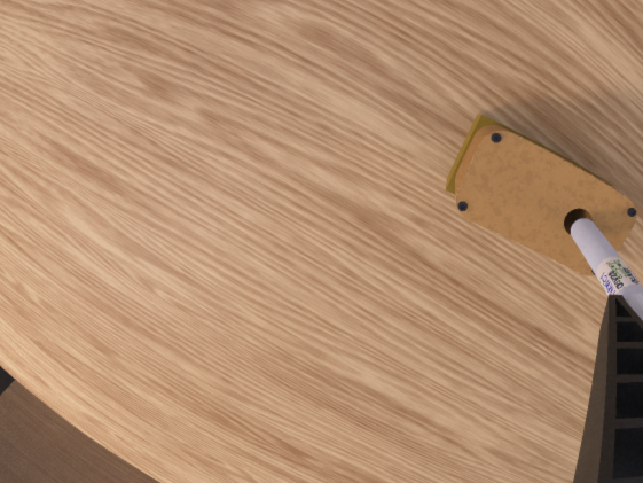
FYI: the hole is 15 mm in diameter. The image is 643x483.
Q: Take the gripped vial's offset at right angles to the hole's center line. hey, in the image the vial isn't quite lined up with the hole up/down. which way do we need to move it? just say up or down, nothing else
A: up
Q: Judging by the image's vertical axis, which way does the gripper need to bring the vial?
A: Up
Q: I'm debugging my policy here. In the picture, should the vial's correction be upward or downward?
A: Upward
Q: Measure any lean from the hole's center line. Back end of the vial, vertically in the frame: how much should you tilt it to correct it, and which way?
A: 4°, up
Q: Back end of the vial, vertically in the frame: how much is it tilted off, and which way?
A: 4°, down
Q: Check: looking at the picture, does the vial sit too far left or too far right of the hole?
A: Too far right
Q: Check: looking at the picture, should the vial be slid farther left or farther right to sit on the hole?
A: Farther left
